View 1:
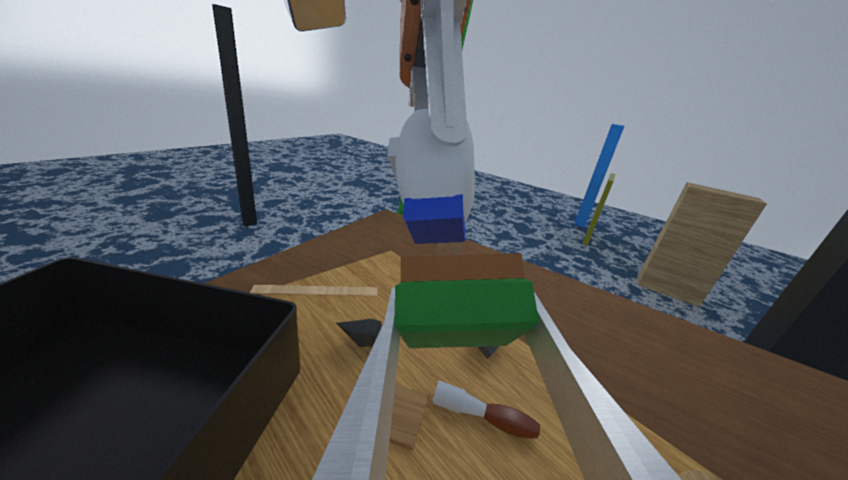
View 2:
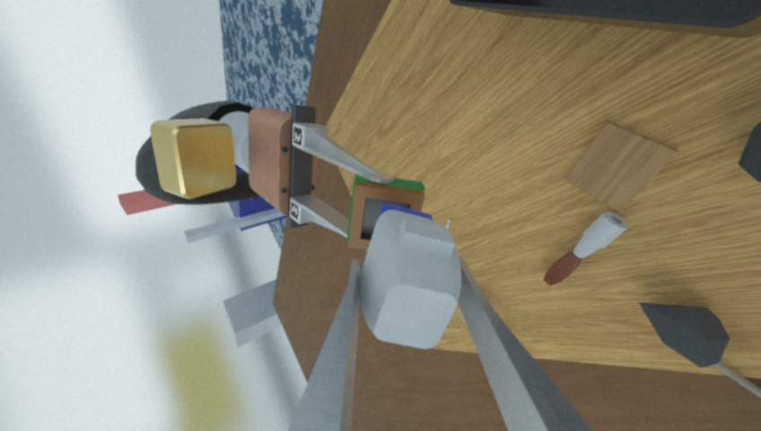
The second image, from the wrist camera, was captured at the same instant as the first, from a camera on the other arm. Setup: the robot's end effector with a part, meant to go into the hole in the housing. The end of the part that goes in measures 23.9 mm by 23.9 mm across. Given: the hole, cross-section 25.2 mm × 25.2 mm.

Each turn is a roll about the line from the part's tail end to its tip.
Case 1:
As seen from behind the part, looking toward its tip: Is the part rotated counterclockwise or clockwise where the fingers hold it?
clockwise
